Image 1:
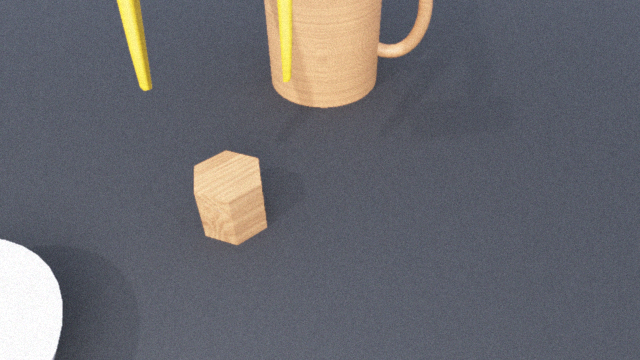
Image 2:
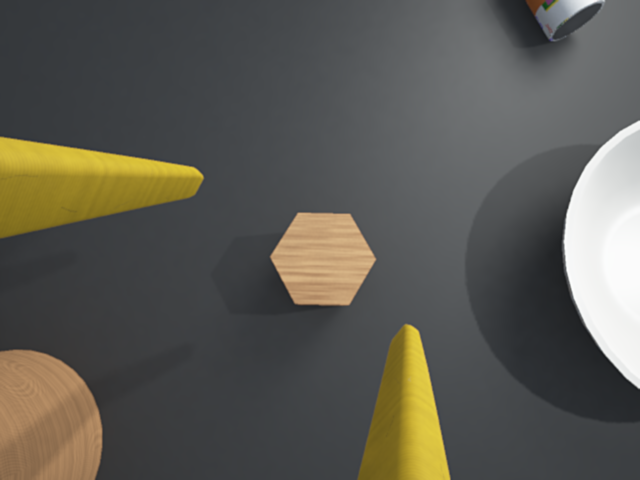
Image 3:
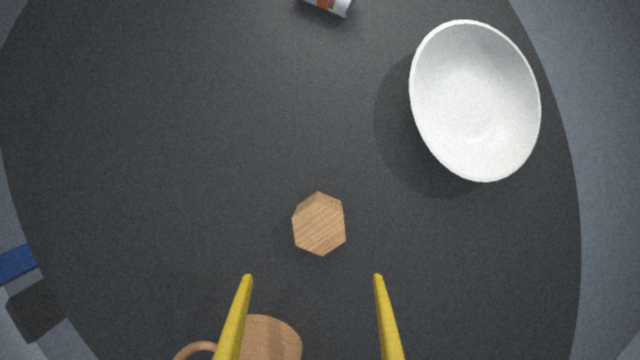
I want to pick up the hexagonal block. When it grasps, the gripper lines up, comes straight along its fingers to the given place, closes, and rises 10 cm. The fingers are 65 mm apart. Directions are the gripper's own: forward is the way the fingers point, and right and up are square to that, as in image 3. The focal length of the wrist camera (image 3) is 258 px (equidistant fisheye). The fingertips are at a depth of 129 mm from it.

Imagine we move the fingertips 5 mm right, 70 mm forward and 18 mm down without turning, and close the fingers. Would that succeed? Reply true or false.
true

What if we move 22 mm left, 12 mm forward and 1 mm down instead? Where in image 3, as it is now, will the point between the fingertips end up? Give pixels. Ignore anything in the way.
[274, 261]

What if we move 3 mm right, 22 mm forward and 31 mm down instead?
[319, 279]

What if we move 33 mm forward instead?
[313, 235]

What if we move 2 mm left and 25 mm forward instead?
[310, 244]

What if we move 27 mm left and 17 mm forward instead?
[266, 254]

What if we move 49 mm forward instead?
[314, 217]

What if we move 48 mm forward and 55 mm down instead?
[318, 269]
